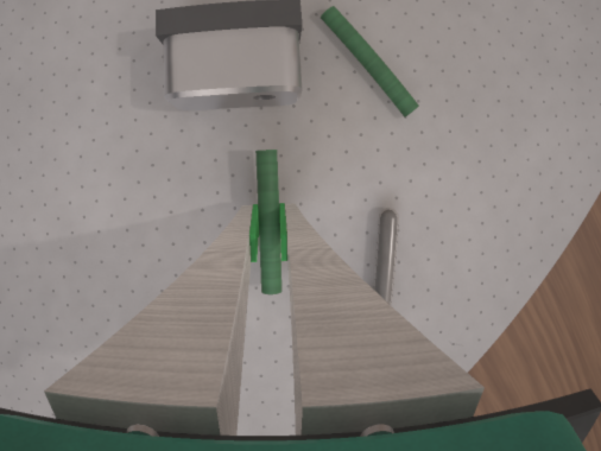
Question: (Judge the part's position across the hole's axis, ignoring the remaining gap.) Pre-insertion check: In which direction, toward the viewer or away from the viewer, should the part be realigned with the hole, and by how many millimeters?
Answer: Toward the viewer, 6.0 mm
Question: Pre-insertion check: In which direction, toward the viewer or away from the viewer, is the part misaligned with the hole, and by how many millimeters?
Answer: Away from the viewer, 6.0 mm
